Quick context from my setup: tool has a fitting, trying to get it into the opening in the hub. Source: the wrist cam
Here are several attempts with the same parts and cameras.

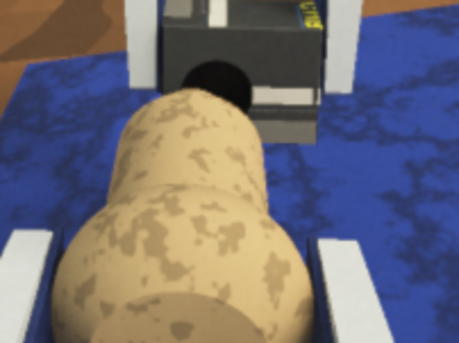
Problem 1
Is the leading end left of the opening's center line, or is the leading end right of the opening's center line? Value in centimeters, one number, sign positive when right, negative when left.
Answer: -0.5
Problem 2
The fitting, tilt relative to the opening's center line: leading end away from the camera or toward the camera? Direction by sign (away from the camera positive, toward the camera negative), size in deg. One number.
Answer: -3
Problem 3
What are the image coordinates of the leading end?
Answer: [191, 121]
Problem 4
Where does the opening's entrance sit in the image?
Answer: [216, 94]
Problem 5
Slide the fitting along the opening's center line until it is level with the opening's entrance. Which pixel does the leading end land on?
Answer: [193, 94]

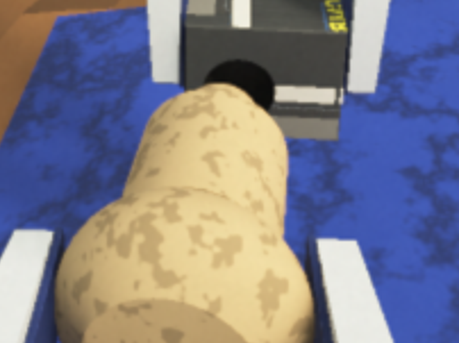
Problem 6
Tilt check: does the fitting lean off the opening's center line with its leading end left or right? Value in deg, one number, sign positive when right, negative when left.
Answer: 5
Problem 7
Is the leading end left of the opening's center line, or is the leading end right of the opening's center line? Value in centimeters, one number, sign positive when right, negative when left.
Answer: -0.4
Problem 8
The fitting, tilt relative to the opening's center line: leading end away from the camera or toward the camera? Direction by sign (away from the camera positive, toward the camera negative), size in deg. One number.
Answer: 0
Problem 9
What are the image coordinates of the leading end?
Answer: [221, 115]
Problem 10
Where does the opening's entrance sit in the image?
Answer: [239, 91]
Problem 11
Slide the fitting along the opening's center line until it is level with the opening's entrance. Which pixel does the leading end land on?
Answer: [223, 80]

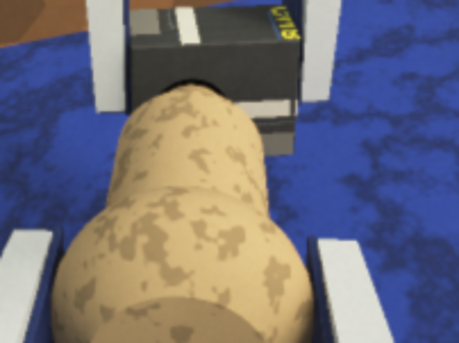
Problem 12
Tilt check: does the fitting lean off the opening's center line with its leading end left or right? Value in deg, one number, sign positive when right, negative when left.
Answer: 8
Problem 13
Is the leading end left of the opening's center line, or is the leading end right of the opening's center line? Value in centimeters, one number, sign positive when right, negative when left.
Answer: 0.0
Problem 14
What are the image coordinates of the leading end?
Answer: [191, 117]
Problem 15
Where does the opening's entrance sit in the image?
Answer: [190, 113]
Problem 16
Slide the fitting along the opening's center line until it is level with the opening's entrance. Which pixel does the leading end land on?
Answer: [191, 112]

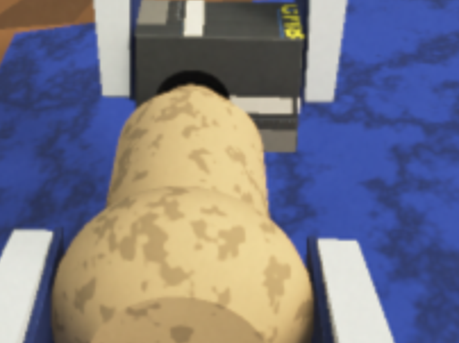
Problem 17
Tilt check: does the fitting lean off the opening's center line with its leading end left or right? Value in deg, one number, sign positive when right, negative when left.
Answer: 0
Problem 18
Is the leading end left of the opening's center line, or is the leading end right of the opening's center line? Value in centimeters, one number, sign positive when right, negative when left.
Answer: 0.0
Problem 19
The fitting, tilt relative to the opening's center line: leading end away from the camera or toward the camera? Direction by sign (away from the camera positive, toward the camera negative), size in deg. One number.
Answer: 0
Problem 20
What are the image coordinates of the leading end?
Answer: [191, 117]
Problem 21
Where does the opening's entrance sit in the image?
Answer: [192, 103]
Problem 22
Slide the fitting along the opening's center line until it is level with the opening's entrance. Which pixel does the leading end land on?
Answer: [192, 103]

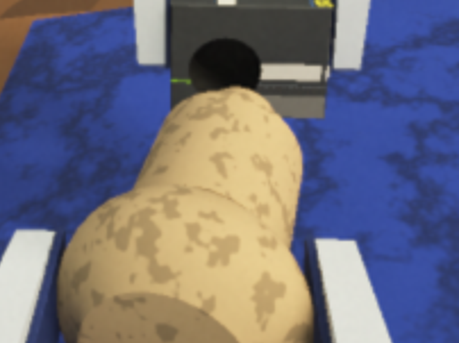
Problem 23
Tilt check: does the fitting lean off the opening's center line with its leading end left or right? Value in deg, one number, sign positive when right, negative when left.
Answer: 13
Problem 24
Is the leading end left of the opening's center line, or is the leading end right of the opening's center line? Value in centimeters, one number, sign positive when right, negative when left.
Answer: 0.3
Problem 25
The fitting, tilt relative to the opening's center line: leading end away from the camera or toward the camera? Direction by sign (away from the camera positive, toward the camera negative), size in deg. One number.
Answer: 0
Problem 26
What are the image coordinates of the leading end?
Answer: [240, 119]
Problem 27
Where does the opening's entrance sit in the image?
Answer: [225, 70]
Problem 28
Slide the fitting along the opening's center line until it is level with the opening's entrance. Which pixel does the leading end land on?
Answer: [238, 83]

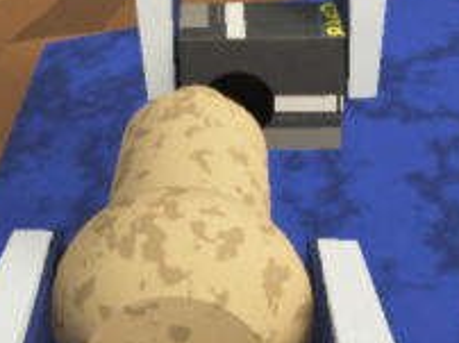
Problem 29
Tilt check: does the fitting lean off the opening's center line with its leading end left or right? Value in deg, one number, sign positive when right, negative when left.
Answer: 1
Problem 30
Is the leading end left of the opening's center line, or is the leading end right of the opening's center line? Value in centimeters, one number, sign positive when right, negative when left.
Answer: -0.9
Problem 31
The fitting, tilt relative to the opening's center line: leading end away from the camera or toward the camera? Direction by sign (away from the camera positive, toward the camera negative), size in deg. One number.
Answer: 0
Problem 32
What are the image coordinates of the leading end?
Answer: [196, 117]
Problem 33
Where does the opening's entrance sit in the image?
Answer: [237, 104]
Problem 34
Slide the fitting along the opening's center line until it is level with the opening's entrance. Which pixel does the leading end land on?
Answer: [197, 98]

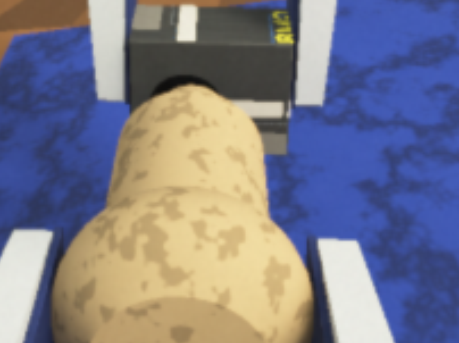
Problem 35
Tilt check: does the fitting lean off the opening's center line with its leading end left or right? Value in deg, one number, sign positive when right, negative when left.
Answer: 0
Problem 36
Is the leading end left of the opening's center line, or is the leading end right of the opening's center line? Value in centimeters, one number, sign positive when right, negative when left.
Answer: 0.1
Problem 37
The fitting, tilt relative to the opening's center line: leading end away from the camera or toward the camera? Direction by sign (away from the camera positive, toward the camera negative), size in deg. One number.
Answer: 0
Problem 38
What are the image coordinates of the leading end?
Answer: [191, 117]
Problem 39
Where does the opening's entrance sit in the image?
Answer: [185, 107]
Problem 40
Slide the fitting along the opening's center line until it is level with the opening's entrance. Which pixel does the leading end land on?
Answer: [192, 95]

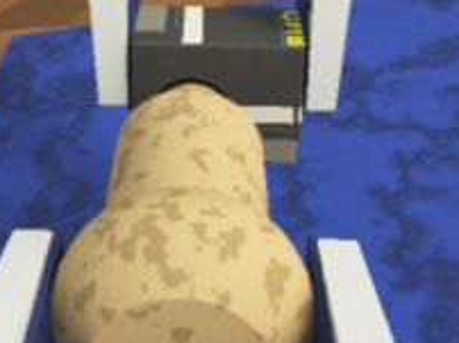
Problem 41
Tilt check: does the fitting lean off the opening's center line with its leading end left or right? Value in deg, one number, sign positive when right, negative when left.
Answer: 0
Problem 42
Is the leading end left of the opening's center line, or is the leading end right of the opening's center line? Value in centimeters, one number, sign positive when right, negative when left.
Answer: 0.0
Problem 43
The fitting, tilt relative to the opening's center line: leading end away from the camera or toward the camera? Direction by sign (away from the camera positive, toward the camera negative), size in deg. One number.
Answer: 0
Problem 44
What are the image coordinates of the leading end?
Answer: [191, 115]
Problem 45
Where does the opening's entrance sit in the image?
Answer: [191, 112]
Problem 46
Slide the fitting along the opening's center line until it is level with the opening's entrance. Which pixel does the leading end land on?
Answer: [191, 112]
